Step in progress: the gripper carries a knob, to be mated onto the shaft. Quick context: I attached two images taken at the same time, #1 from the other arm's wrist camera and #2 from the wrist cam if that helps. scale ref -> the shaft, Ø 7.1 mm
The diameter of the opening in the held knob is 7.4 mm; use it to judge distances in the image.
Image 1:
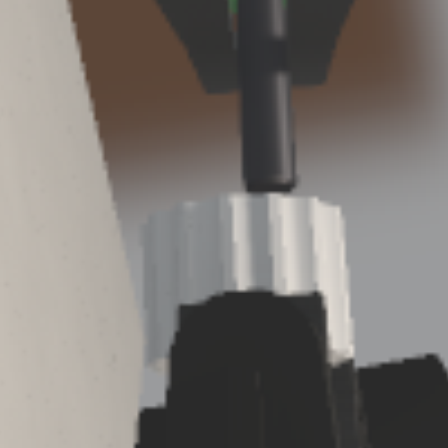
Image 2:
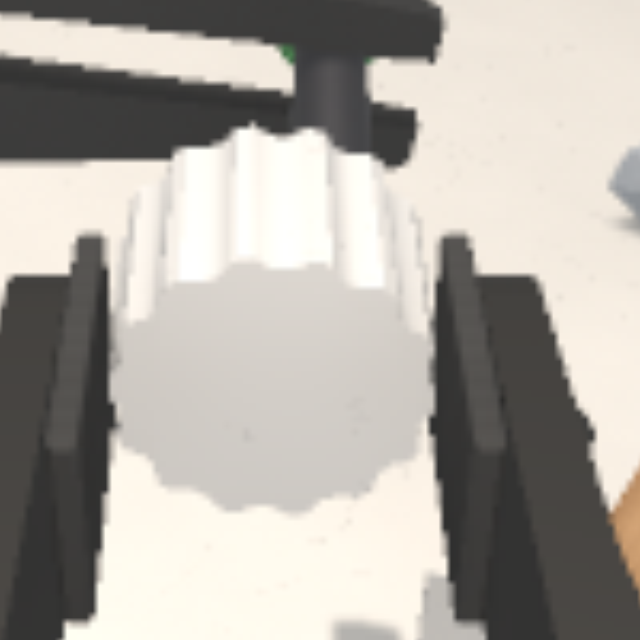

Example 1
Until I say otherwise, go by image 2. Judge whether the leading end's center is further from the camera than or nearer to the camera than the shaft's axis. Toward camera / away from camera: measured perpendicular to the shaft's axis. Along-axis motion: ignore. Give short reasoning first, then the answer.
Image 2: leading end at [270, 254], shaft at [332, 188]
Image 1: leading end at [241, 222], shaft at [270, 189]
Let g be the gap along the axis, d the offset away from image 2's camera, and s the offset to the right in image 2
s ≈ -5.1 mm
In image 2 it looks 5.5 mm out along the axis: 0.56 g + 0.83 d + 0.03 s = 5.5
In image 1 it looks 3.9 mm out along the axis: 0.95 g + 0.05 d + 0.31 s = 3.9
Solving: g = 5.6 mm, d = 3.0 mm
So: further

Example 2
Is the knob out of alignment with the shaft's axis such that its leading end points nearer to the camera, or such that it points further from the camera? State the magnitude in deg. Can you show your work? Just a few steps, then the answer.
Leading end at [270, 254]
10 mm back along its center line: [271, 329]
If it were straight, that would be at [267, 330]
The difference has a component of 0.4 px nearer to the camera
At about 9.93 px/mm, that's 0.4 / 9.93 = 0.0 mm
Its tail end leans asin(0.0 / 10) = 0° that way
So: 0 deg

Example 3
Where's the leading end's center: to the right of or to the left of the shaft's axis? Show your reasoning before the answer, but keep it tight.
Leading end at [270, 254], shaft at [332, 188]
Gap along the axis ≈ 5.6 mm
Pushed straight on, it lands at [272, 216]
Its miss has a component of 59.3 px to the left
Scale that way ≈ 11.67 px/mm
Offset = 59.3 / 11.67 = 5.1 mm
So: left

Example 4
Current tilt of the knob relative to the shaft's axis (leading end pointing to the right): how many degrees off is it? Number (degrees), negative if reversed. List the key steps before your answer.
Leading end at [270, 254]
10 mm back along its center line: [271, 329]
If it were straight, that would be at [267, 330]
The difference has a component of 4.2 px to the right
At about 12.74 px/mm, that's 4.2 / 12.74 = 0.3 mm
Its tail end leans asin(0.3 / 10) = 2° that way, so its leading end points to the left
So: -2
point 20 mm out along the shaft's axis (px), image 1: [279, 339]
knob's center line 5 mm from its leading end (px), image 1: [244, 260]
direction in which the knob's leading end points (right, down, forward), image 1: [-0.05, -0.96, 0.26]
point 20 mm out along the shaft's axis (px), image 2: [333, 336]
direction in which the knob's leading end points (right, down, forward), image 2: [0.00, -0.59, 0.81]
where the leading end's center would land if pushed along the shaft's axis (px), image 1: [239, 180]
